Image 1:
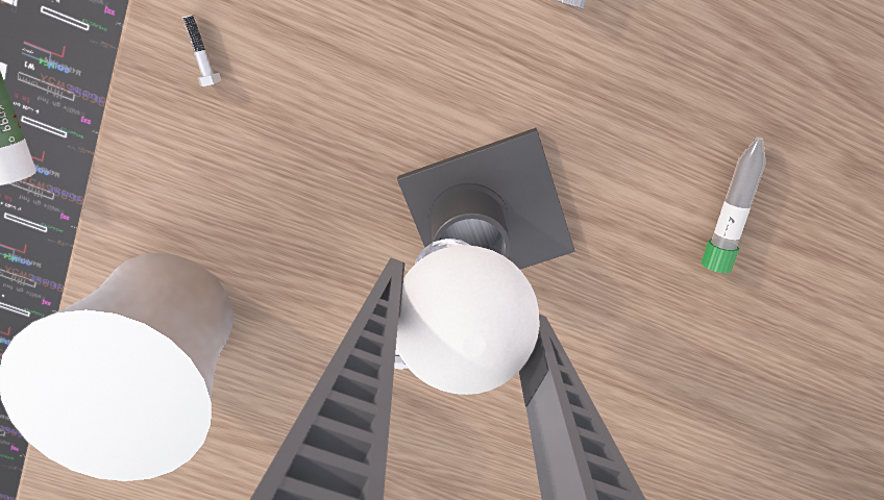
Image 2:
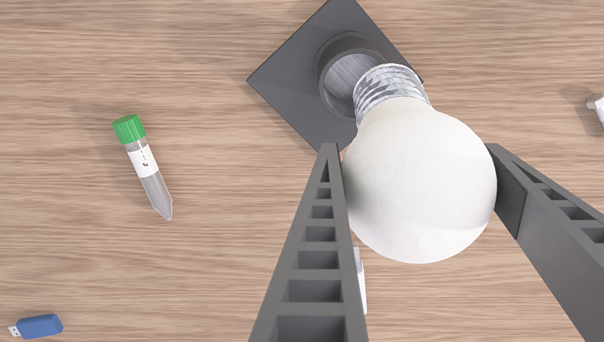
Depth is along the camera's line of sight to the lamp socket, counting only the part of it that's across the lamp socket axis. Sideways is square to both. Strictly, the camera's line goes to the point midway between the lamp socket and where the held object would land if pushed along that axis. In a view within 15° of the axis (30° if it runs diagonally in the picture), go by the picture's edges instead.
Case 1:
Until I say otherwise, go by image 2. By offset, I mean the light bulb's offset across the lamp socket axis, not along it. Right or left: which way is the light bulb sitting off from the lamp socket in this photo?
right
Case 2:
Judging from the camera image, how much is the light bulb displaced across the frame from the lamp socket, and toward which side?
9.4 mm toward the right
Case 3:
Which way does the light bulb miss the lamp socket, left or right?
right
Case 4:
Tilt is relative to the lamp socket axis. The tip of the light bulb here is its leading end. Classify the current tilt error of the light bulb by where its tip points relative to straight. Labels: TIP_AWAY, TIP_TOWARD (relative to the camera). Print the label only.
TIP_TOWARD
